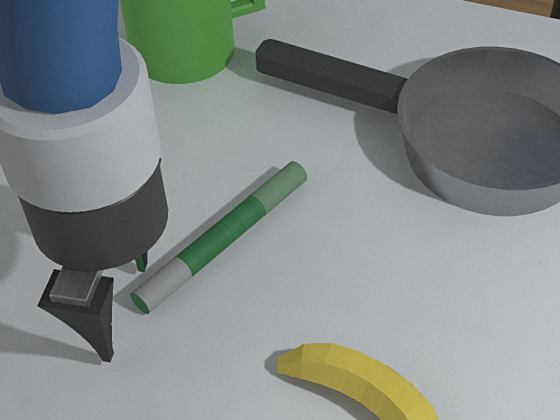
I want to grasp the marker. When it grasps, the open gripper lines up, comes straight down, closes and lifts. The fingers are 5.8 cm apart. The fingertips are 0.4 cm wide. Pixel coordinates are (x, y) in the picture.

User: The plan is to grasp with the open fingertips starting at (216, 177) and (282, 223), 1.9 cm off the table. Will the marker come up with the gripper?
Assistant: No
